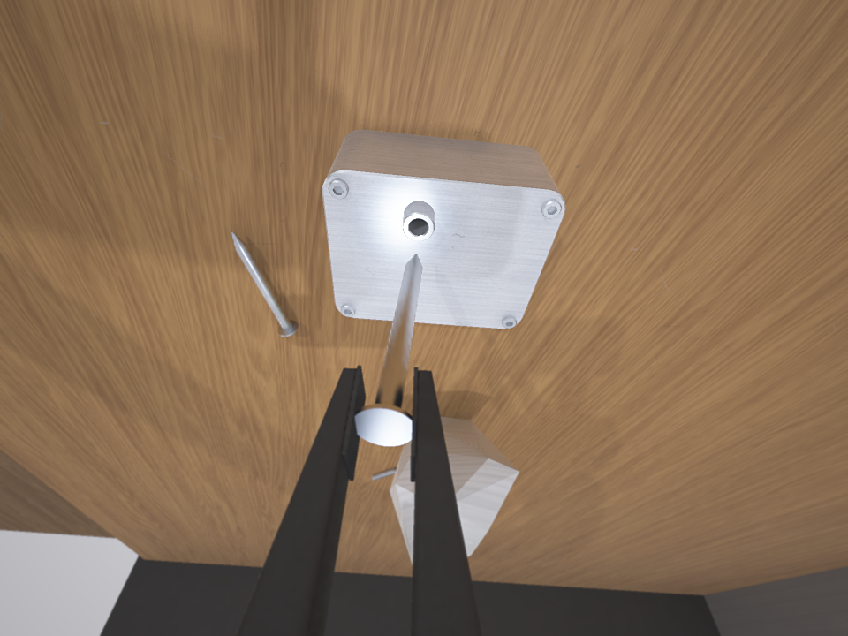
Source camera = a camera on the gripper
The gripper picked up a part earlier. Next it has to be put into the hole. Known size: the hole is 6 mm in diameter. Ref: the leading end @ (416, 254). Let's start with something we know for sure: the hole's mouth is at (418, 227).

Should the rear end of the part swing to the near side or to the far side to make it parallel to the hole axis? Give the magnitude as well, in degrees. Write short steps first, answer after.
Leading end at (416, 254)
50 mm back along its center line: (393, 376)
If it were straight, that would be at (410, 391)
The difference has a component of 12.7 px to the near side
At about 2.74 px/mm, that's 12.7 / 2.74 = 4.6 mm
Its rear end leans asin(4.6 / 50) = 5° that way, so its leading end points to the far side
Final answer: Far side, 5°

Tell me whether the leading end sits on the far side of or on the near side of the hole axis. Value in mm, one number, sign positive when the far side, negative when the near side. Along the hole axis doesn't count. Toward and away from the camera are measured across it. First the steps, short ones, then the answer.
Leading end at (416, 254), hole at (418, 227)
Gap along the axis ≈ 5.3 mm
Pushed straight in, it lands at (416, 245)
Its miss has a component of 17.3 px to the far side
Scale that way ≈ 2.74 px/mm
Offset = 17.3 / 2.74 = 6.3 mm
Final answer: 6.3

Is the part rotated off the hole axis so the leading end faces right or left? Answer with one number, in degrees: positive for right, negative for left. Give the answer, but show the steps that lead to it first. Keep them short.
Leading end at (416, 254)
50 mm back along its center line: (393, 376)
If it were straight, that would be at (410, 391)
The difference has a component of 16.9 px left
At about 4.77 px/mm, that's 16.9 / 4.77 = 3.5 mm
Its rear end leans asin(3.5 / 50) = 4° that way, so its leading end points right
Final answer: 4
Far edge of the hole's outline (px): (418, 236)
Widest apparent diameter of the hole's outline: 19 px
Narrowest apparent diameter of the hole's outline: 17 px
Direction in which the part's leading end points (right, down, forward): [0.08, -0.64, 0.77]
